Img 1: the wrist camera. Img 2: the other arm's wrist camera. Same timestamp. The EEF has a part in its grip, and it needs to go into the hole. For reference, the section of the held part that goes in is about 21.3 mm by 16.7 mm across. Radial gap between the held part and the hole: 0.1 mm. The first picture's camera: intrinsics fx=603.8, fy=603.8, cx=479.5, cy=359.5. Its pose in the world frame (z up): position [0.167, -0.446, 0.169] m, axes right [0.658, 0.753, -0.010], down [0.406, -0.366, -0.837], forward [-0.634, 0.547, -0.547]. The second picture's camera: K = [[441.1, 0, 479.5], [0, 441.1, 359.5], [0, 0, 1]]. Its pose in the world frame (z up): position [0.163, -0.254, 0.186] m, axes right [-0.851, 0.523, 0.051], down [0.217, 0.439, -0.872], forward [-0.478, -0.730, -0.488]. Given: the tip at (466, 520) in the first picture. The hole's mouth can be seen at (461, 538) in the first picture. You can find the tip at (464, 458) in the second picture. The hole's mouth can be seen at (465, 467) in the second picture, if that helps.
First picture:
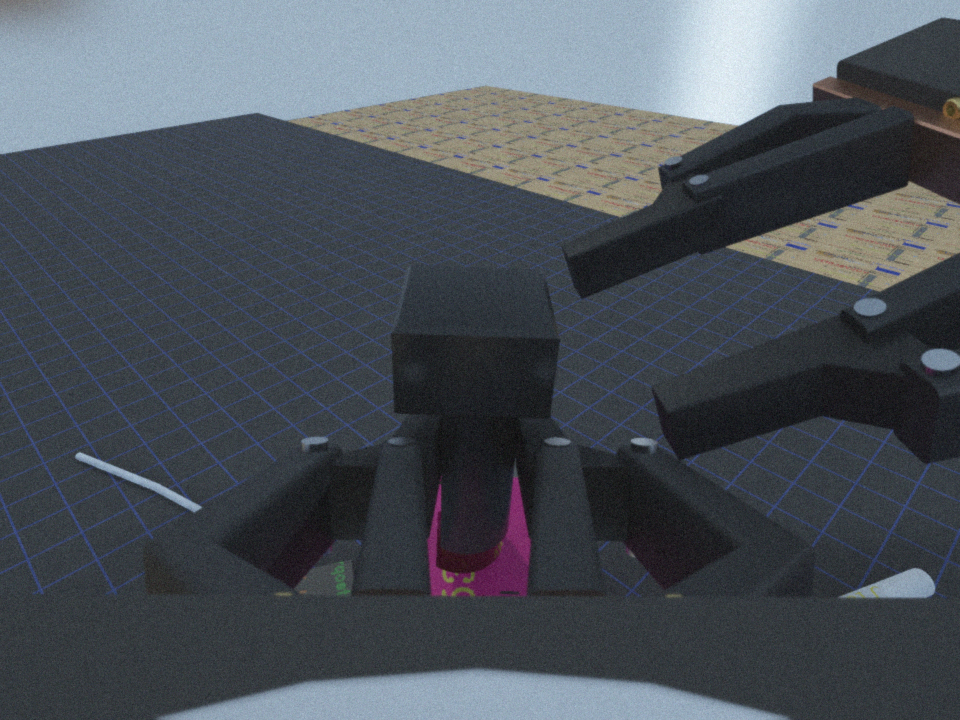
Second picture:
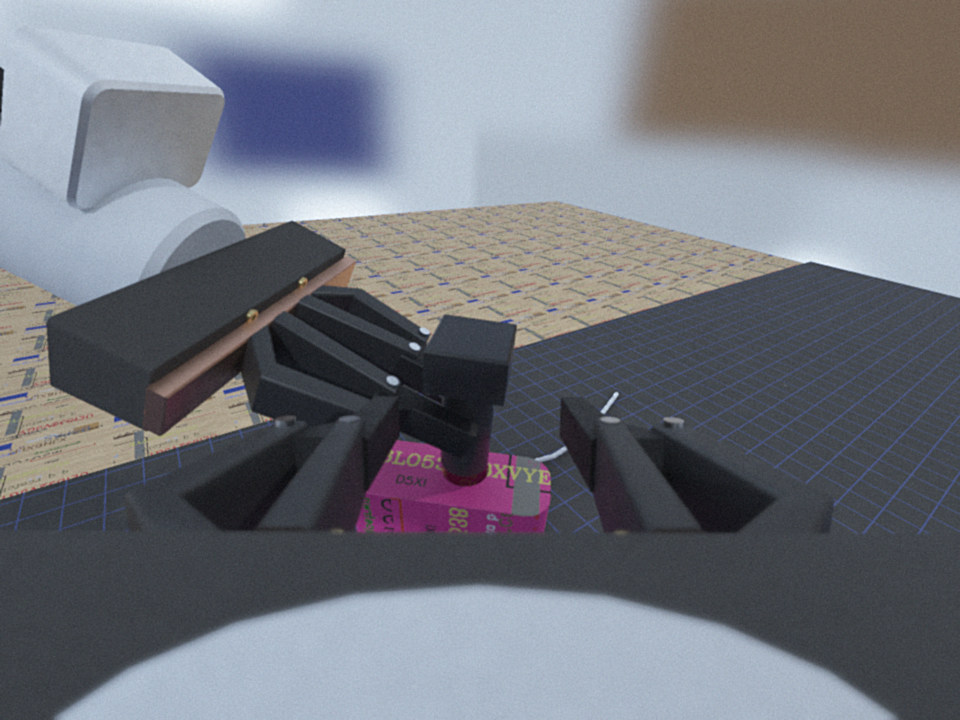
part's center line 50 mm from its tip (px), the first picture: (473, 347)
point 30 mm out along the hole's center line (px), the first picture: (467, 449)
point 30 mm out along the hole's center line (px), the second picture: (467, 417)
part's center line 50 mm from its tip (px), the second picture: (471, 363)
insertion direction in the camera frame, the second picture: [-0.04, 0.83, 0.55]
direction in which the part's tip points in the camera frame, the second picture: [-0.07, 0.84, 0.54]
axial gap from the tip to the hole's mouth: 7 mm
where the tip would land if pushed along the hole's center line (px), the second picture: (464, 469)
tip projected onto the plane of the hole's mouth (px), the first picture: (465, 539)

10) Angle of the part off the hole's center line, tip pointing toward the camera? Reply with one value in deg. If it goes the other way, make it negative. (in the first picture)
2

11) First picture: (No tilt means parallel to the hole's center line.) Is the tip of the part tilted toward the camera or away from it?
toward

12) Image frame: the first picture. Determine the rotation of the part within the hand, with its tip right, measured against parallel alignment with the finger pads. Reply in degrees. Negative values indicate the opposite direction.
-2

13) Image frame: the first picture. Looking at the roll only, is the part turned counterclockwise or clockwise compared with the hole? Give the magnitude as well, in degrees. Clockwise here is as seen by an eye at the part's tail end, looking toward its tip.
clockwise, 2°

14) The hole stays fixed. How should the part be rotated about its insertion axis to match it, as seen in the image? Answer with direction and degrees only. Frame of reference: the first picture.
counterclockwise 2 degrees

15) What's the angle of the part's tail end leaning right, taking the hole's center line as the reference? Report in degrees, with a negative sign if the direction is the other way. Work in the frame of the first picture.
-1

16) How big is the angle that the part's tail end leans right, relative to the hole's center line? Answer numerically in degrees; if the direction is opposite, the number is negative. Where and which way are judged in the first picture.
-1
